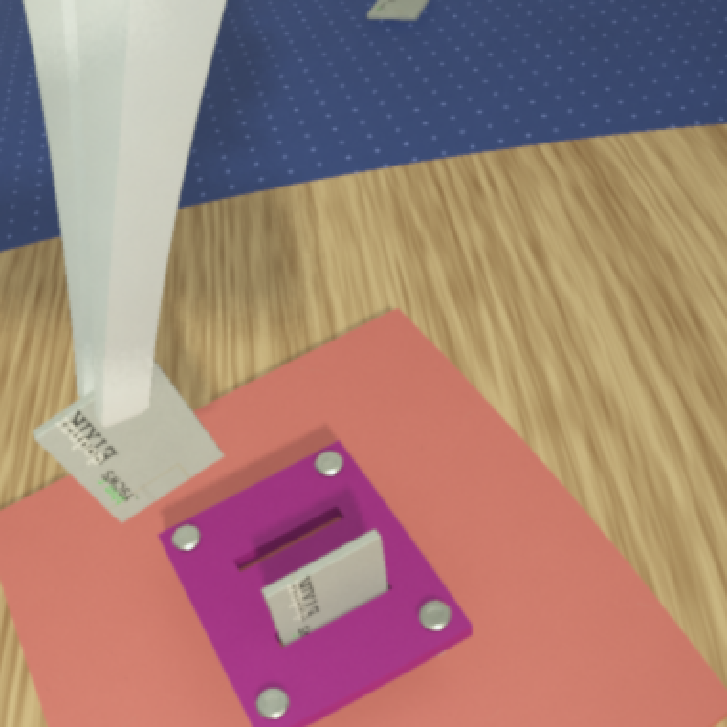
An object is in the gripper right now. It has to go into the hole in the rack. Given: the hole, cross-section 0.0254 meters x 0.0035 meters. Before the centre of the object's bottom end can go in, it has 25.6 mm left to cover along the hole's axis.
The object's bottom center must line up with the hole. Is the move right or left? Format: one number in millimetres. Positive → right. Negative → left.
18.5
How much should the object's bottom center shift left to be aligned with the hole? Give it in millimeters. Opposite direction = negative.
-18.5
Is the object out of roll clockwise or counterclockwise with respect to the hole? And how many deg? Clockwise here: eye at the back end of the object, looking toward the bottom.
clockwise, 0.3°
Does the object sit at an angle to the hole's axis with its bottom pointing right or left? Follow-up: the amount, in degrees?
right, 9.6°
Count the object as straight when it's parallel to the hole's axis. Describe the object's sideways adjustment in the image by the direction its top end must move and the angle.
Right, 9.6°
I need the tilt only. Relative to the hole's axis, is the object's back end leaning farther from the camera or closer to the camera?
closer
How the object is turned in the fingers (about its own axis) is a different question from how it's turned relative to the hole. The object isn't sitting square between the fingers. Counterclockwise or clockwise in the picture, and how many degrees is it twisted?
Clockwise, 8.6°
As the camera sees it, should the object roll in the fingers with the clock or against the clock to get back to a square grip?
against the clock
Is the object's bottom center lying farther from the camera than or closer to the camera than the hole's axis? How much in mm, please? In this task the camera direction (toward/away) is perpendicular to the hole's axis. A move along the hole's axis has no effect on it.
farther, 4.4 mm
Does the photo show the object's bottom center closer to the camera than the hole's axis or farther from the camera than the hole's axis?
farther
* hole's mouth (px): (289, 538)
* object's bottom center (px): (171, 486)
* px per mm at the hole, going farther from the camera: 3.9
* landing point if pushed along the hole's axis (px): (203, 554)
